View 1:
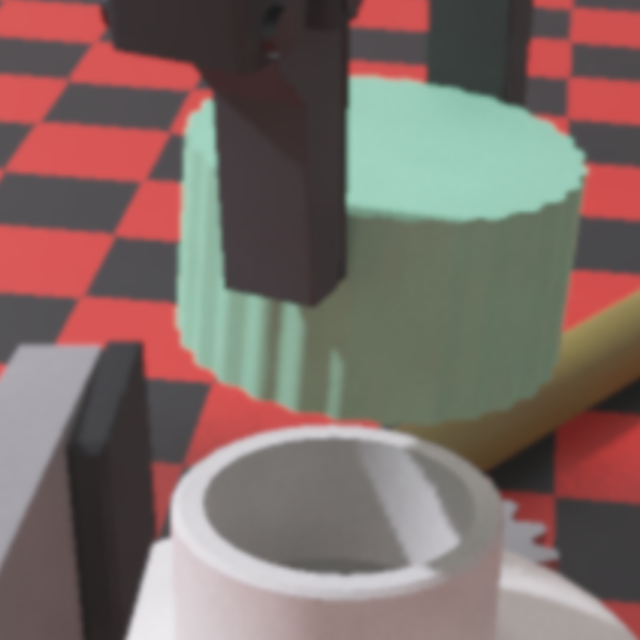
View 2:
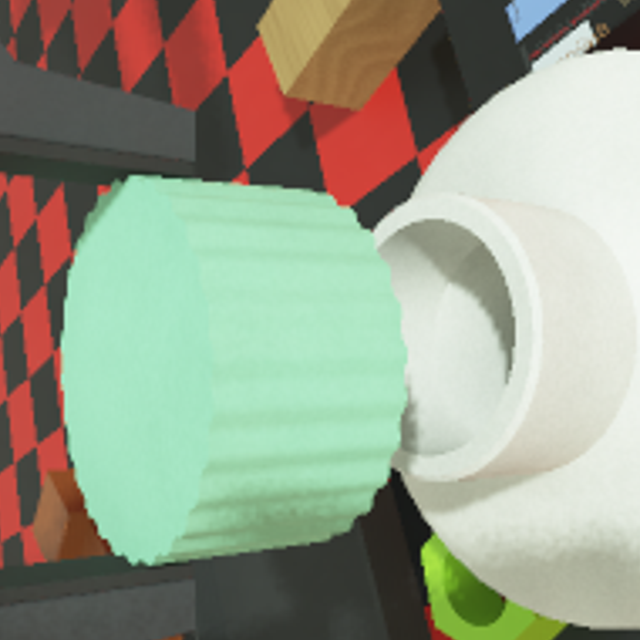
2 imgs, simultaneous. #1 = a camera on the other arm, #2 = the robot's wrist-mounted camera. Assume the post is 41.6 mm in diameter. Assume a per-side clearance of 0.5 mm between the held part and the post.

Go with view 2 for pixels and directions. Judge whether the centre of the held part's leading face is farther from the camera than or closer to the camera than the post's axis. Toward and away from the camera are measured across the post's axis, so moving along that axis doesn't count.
Farther
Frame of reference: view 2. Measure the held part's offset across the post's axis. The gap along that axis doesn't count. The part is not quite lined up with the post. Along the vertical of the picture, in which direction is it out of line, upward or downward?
Downward
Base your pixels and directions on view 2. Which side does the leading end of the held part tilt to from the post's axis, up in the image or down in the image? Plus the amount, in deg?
Up, 1°
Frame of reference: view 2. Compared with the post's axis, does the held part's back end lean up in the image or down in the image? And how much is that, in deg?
Down, 1°
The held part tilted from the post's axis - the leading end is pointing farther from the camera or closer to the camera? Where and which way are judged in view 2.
Closer
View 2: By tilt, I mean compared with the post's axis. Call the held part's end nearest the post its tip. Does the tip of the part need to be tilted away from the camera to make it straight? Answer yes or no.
yes
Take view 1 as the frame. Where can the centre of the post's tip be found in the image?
x=339, y=502
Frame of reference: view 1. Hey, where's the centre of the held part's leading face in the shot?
x=368, y=334
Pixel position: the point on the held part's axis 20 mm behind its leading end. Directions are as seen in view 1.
x=384, y=178
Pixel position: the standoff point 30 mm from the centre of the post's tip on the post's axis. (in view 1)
x=347, y=282
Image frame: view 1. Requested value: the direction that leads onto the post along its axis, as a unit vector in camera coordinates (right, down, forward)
[-0.05, 0.86, 0.50]
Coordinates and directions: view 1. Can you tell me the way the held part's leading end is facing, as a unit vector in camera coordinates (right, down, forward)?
[-0.11, 0.86, 0.49]
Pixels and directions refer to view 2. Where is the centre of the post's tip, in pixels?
x=422, y=337
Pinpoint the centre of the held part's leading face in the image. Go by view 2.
x=294, y=366
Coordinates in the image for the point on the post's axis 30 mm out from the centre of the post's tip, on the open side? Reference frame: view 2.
x=247, y=333
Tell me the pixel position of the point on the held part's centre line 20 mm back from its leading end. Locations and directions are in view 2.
x=157, y=370
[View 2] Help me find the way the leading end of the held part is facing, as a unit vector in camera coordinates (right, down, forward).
[0.87, -0.02, 0.49]
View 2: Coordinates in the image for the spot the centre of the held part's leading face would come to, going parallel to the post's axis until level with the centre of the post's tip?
x=416, y=366
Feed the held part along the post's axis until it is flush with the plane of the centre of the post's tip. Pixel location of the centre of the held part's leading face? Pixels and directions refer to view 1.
x=362, y=489
